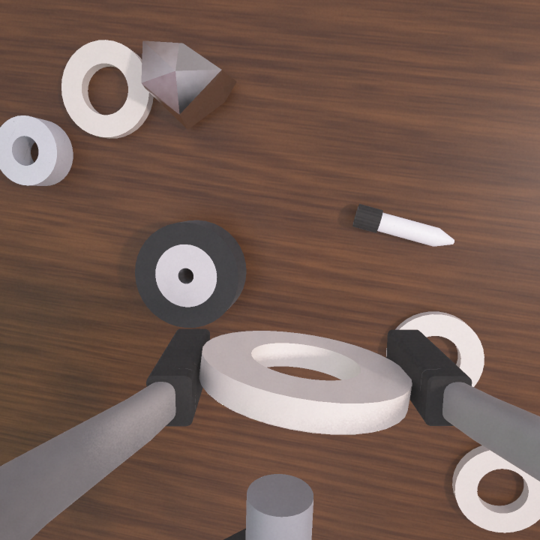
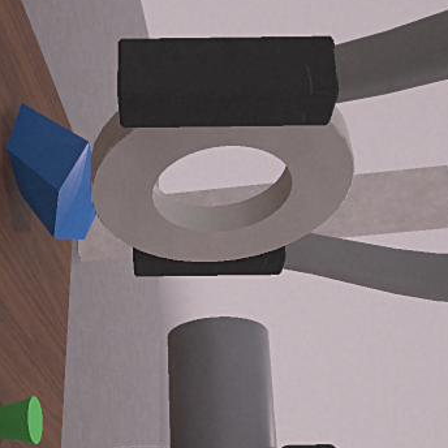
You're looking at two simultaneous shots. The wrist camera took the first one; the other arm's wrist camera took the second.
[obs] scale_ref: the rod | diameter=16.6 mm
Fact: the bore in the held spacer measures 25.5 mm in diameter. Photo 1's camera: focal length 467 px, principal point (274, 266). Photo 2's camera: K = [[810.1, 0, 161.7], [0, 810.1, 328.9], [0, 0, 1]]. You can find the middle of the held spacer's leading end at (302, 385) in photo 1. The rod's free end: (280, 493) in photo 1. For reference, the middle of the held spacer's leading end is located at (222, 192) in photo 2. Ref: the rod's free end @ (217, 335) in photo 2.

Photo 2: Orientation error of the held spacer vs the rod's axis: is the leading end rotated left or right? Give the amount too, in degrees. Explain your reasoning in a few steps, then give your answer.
Leading end at (222, 192)
10 mm back along its center line: (217, 149)
If it were straight, that would be at (219, 145)
The difference has a component of 2.8 px left
At about 5.35 px/mm, that's 2.8 / 5.35 = 0.5 mm
Its rear end leans asin(0.5 / 10) = 3° that way, so its leading end points right
=> Right, 3°
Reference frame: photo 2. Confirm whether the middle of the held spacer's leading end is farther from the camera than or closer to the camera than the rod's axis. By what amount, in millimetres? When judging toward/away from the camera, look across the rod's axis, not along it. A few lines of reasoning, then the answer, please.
Photo 2: leading end at (222, 192), rod at (217, 335)
Photo 1: leading end at (302, 385), rod at (280, 493)
Let g be the gap along the axis, d the offset away from photo 2's camera, and s the offset to the right in photo 2
s ≈ 2.0 mm
In photo 2 it looks 26.1 mm out along the axis: 0.93 g - 0.36 d = 26.1
In photo 1 it looks 4.2 mm across the axis (right is positive): 1.0 d - 0.03 s = 4.2
Solving: g = 29.7 mm, d = 4.3 mm
=> Farther, 4.3 mm
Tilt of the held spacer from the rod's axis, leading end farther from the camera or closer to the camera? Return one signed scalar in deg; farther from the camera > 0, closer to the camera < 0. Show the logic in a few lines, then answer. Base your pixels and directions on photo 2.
Leading end at (222, 192)
10 mm back along its center line: (217, 149)
If it were straight, that would be at (219, 145)
The difference has a component of 3.0 px farther from the camera
At about 3.05 px/mm, that's 3.0 / 3.05 = 1.0 mm
Its rear end leans asin(1.0 / 10) = 6° that way, so its leading end points closer to the camera
=> -6
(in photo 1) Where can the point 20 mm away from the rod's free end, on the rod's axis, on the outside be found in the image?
(283, 418)
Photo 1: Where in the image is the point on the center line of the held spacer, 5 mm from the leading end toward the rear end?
(305, 364)
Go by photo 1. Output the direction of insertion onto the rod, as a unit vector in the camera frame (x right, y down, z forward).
[-0.03, 0.99, 0.16]
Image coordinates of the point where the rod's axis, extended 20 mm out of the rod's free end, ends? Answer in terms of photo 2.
(212, 228)
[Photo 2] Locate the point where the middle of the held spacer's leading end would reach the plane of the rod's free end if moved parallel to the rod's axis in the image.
(230, 344)
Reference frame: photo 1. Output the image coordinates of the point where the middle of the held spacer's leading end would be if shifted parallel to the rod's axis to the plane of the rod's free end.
(297, 500)
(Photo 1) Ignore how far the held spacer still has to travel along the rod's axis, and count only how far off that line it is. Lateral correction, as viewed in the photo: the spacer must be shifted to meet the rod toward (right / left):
Left
